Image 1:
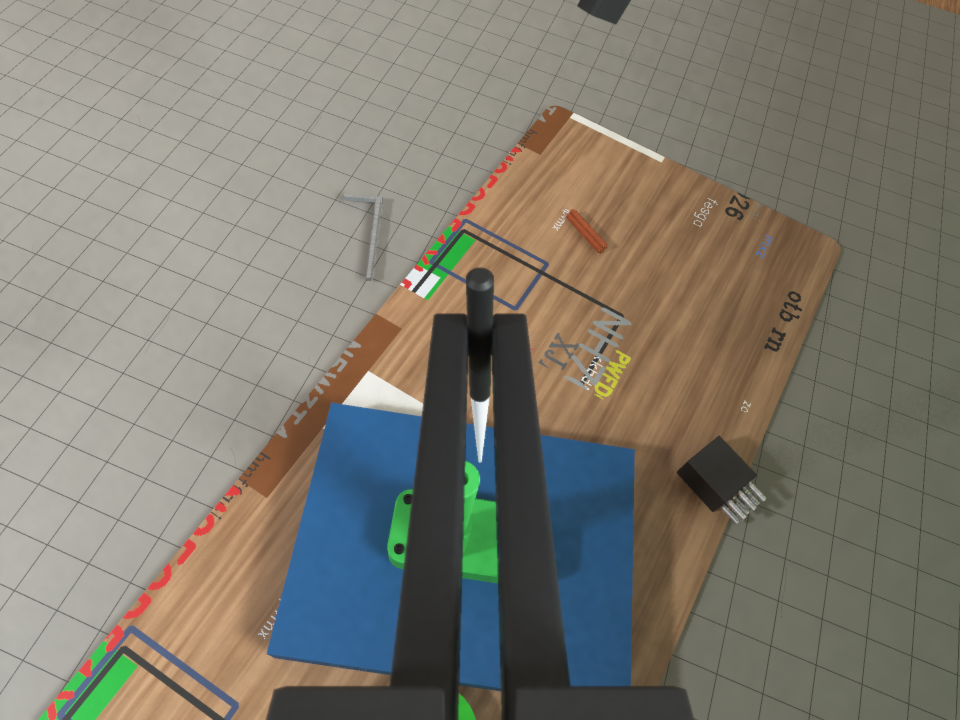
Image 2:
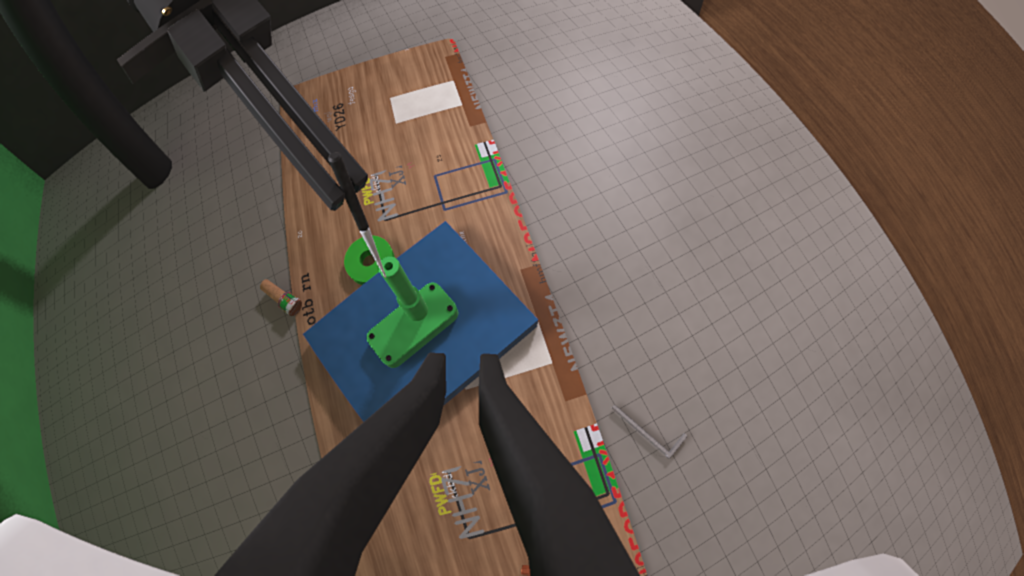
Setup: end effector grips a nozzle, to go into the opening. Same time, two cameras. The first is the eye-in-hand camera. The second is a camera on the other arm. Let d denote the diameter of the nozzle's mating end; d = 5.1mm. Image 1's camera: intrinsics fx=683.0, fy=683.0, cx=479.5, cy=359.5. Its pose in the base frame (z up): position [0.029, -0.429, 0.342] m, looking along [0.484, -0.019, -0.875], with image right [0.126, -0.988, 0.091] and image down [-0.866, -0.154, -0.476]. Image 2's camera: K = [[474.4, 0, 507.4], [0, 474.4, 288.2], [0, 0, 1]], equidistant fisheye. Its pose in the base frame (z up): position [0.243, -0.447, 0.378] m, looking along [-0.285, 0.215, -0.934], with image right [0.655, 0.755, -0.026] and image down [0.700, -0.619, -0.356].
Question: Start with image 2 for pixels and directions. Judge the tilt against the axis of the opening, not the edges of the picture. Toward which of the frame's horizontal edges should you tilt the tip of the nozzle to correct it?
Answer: Toward the top edge
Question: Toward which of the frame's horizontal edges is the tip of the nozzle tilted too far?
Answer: Toward the bottom edge
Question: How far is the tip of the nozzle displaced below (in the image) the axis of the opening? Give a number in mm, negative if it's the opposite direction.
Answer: 8.2
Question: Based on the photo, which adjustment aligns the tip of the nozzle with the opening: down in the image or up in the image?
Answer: up
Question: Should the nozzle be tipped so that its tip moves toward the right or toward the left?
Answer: Its tip should move toward the right.
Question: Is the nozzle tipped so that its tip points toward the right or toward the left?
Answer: Its tip points toward the left.
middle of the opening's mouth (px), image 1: [460, 478]
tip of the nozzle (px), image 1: [479, 461]
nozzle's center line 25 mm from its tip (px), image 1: [479, 433]
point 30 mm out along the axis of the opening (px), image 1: [466, 445]
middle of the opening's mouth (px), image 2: [388, 266]
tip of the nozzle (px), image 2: [385, 276]
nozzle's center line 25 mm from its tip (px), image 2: [376, 256]
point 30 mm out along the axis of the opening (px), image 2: [375, 244]
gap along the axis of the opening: 3.1 mm
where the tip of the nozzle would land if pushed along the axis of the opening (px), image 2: [386, 278]
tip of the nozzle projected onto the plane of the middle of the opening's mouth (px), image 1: [479, 464]
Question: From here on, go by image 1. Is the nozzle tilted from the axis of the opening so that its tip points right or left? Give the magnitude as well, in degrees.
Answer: 5° right
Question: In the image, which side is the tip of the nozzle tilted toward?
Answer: Right
